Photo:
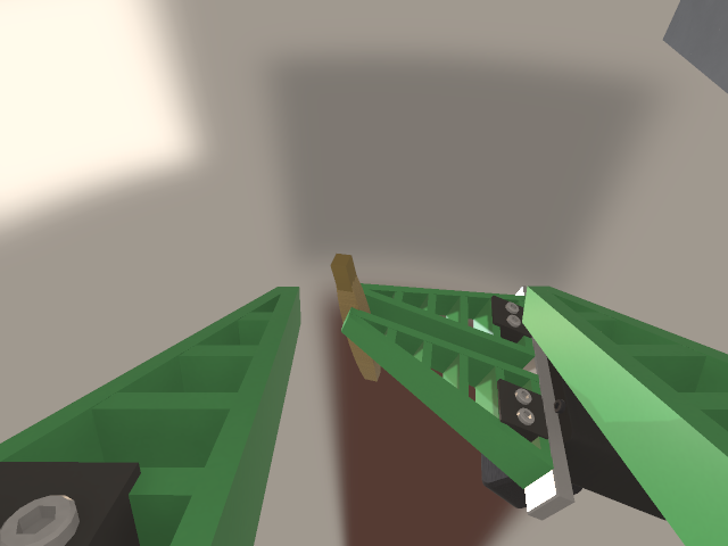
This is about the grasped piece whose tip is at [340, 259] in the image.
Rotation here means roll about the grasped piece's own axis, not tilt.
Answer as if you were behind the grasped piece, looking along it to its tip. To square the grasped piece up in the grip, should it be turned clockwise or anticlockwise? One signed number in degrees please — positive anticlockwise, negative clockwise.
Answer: -9

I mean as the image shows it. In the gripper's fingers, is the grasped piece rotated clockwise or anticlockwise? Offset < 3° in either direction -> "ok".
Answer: Clockwise
